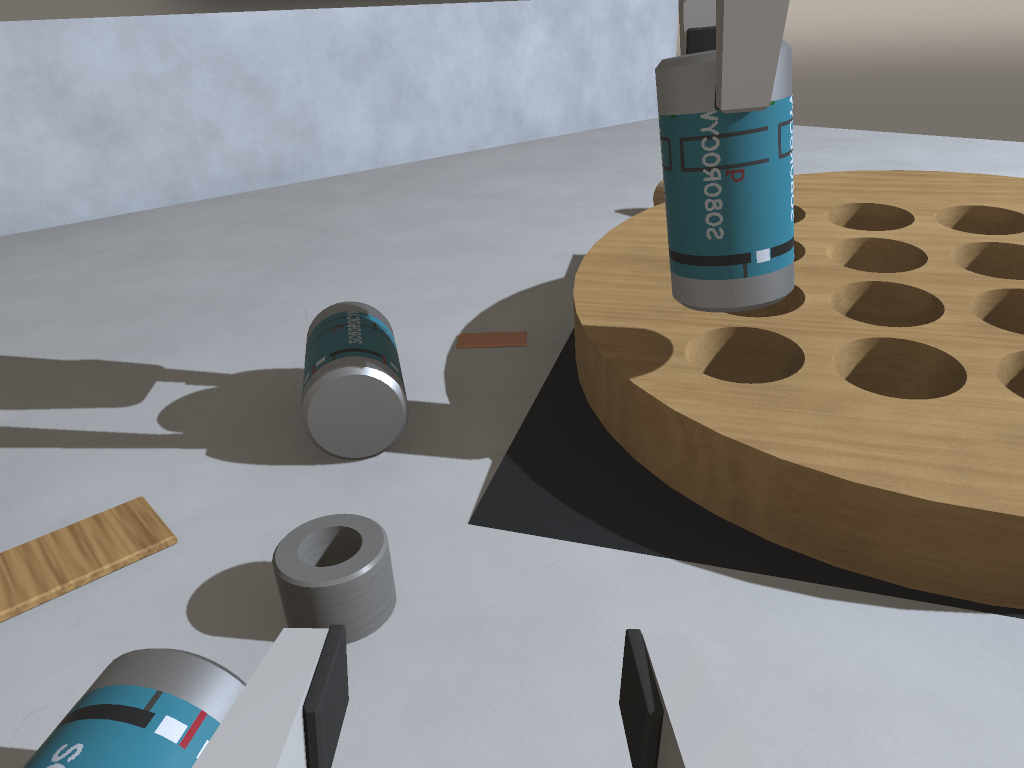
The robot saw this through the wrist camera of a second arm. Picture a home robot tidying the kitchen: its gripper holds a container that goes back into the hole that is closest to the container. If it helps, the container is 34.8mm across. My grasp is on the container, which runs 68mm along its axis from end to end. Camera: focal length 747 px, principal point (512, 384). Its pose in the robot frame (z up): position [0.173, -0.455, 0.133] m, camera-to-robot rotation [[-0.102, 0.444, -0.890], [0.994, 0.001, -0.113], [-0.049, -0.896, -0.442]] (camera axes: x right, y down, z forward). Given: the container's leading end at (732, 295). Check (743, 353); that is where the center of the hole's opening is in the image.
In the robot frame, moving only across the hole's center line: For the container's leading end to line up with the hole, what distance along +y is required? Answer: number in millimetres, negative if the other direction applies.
5.1
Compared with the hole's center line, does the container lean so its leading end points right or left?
right
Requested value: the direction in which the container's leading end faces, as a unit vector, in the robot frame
[0.05, 0.11, -0.99]
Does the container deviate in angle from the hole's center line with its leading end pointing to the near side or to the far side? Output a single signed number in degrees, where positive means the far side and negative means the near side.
-7
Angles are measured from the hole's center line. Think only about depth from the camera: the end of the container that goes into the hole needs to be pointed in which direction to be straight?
Away from the camera
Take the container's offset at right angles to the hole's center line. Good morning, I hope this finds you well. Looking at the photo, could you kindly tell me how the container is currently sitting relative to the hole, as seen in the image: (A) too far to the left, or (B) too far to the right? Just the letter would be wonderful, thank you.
A
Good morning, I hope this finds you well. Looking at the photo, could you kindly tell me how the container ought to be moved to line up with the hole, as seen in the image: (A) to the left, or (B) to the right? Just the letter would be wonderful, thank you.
B
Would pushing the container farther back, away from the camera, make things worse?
No
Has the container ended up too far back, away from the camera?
No
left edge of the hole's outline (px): (685, 349)
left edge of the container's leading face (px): (679, 298)
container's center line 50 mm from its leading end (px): (724, 120)
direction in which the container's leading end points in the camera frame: [0.16, 0.91, 0.38]
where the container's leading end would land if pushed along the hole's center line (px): (727, 354)
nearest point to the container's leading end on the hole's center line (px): (749, 293)
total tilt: 10°
